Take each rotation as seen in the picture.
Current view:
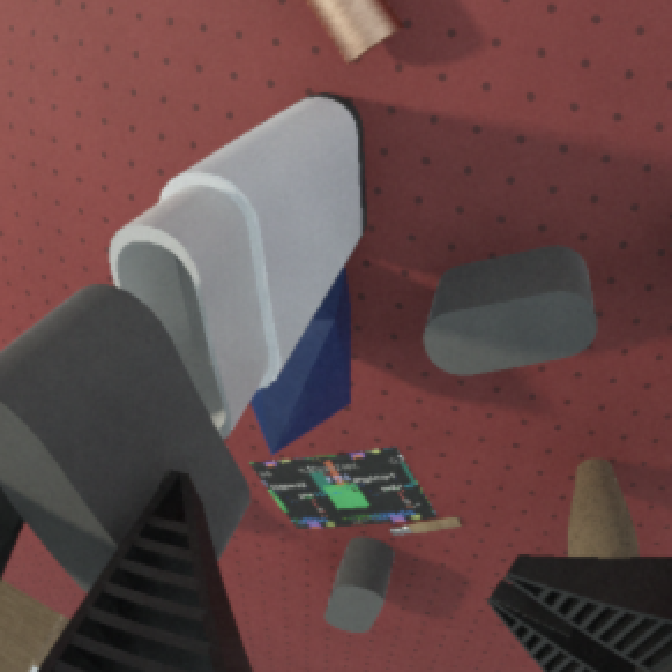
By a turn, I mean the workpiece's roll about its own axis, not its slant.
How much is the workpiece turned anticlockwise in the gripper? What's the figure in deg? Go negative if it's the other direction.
+13

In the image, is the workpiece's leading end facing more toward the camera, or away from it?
Away

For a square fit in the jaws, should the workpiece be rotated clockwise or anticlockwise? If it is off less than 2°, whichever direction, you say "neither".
Clockwise
